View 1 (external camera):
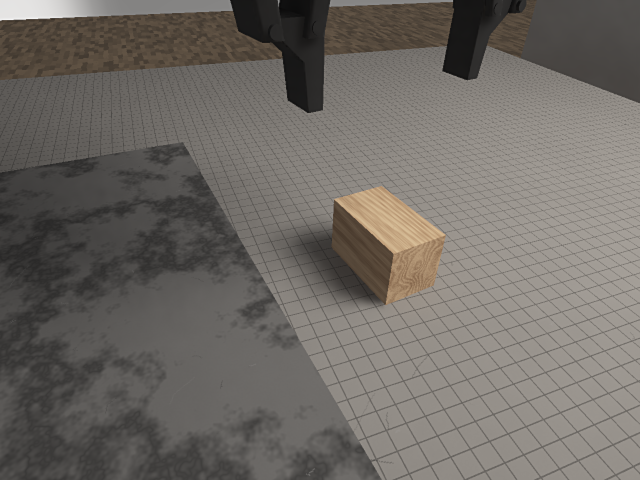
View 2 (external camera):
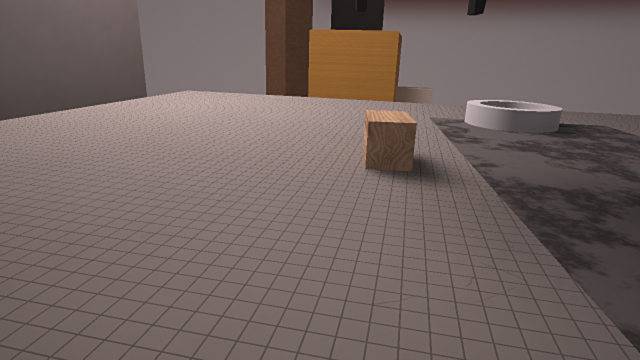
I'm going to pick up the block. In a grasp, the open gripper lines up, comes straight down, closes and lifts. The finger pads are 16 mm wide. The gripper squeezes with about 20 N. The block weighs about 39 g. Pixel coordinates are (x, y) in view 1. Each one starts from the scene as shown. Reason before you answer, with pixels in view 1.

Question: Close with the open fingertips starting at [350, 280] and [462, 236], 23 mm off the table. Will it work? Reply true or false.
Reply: Way in: clear.
The fingers overlap it by 11 mm from their tips.
Width at the pads: 33 mm
Once gripped, the pads press on it head-on.
Weight: about 39 g
Center of mass: [383, 241], 24 mm horizontally from the middle of where it's gripped
The pads can hold that.
Answer: true

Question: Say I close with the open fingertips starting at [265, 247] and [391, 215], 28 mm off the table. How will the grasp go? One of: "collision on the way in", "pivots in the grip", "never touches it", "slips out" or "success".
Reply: Way in: a finger hits the block at [386, 199].
Answer: collision on the way in

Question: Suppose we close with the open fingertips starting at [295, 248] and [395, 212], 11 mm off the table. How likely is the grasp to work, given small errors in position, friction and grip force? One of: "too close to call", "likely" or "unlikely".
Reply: Way in: clear.
The fingers overlap it by 24 mm from their tips.
Width at the pads: 33 mm
Once gripped, the pads press on it head-on.
Weight: about 39 g
Center of mass: [383, 241], 26 mm horizontally from the middle of where it's gripped
The pads can hold that.
Answer: likely

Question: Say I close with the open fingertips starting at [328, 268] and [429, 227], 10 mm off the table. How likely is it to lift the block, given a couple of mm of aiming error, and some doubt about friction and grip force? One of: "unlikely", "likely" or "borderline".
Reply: Way in: clear.
The fingers overlap it by 25 mm from their tips.
Width at the pads: 33 mm
Once gripped, the pads press on it head-on.
Weight: about 39 g
Center of mass: [383, 241], 4 mm horizontally from the middle of where it's gripped
The pads can hold that.
Answer: likely

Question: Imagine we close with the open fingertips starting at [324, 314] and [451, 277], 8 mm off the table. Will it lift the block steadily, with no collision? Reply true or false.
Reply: Way in: clear.
The fingers overlap it by 27 mm from their tips.
Width at the pads: 33 mm
Once gripped, the pads press on it head-on.
Weight: about 39 g
Center of mass: [383, 241], 27 mm horizontally from the middle of where it's gripped
The pads can hold that.
Answer: true

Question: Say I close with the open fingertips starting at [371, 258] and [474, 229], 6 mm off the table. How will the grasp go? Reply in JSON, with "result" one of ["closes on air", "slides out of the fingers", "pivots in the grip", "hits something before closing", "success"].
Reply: Way in: a finger hits the block at [382, 226].
Answer: {"result": "hits something before closing"}
